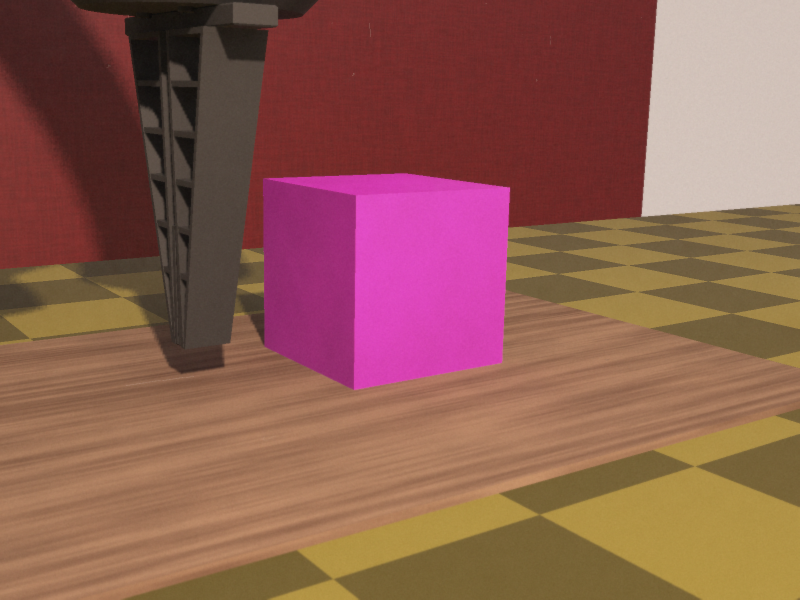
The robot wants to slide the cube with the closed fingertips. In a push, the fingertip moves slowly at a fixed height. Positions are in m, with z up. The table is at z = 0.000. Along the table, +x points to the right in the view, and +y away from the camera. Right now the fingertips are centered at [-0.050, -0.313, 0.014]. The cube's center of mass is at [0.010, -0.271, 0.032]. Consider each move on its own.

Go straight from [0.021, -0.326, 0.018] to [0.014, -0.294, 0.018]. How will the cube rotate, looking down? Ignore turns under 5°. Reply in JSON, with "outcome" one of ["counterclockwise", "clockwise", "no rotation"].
{"outcome": "no rotation"}

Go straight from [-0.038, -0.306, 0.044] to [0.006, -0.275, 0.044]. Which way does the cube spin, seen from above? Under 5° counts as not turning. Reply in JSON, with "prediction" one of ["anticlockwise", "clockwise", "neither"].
{"prediction": "neither"}

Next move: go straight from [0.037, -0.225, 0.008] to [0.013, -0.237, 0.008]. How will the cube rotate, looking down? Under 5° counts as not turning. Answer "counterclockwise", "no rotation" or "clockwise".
counterclockwise

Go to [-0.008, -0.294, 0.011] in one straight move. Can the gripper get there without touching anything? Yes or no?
No

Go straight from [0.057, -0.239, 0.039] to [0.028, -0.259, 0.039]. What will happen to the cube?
It slides along with almost no turn.
